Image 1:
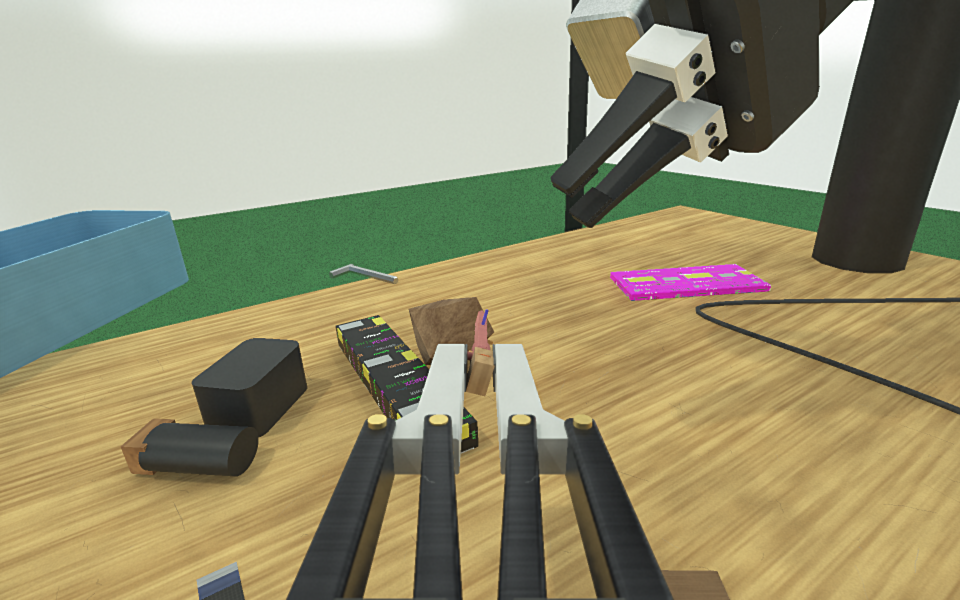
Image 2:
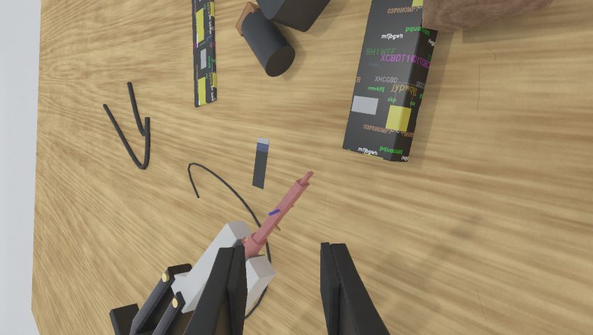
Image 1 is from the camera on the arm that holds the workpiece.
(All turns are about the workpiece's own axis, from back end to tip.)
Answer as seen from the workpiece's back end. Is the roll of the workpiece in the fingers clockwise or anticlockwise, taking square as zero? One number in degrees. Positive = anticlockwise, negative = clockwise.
-15
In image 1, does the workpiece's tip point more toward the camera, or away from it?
Away
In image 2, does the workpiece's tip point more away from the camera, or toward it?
Toward
